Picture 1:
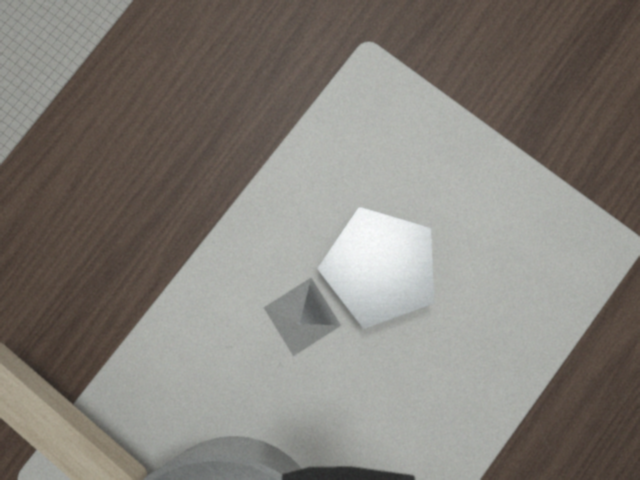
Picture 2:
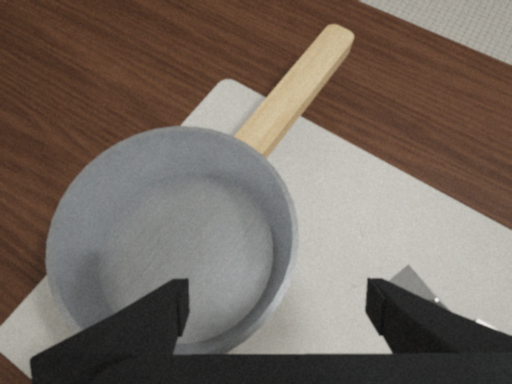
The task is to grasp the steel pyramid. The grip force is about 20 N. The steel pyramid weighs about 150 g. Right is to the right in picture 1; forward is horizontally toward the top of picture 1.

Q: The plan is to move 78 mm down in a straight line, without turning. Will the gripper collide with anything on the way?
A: Yes.
